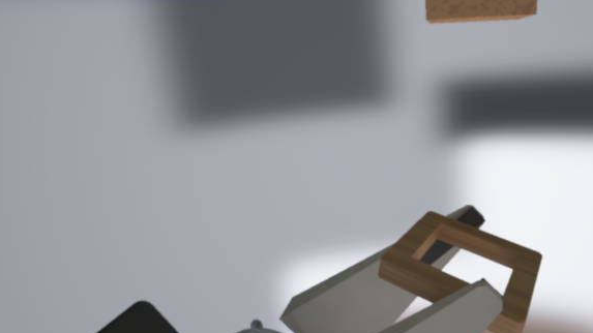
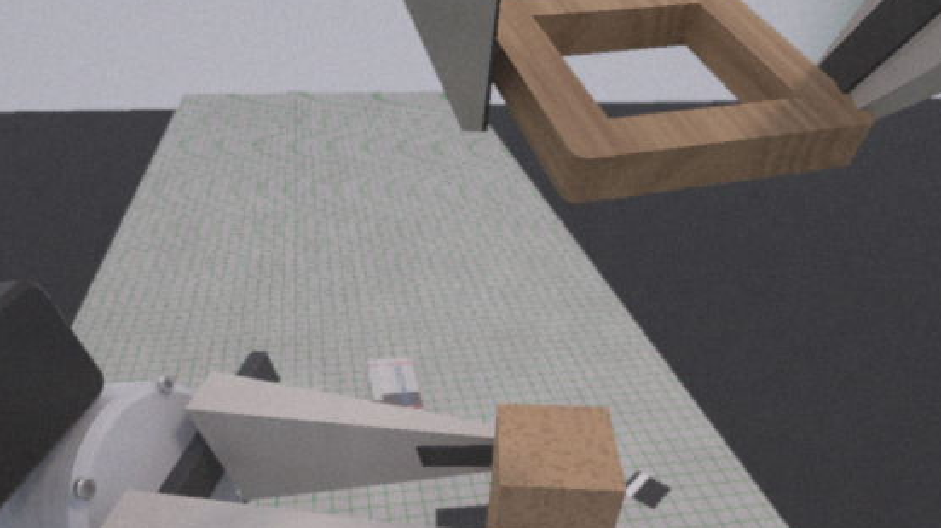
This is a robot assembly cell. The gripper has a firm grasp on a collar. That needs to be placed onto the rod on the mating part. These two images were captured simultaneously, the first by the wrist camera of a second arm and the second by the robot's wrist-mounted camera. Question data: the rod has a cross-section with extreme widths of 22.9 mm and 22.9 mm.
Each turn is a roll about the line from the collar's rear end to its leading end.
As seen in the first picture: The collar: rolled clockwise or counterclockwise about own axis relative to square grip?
Clockwise
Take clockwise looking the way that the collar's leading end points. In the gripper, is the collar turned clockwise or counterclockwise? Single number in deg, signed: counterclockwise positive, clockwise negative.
+18
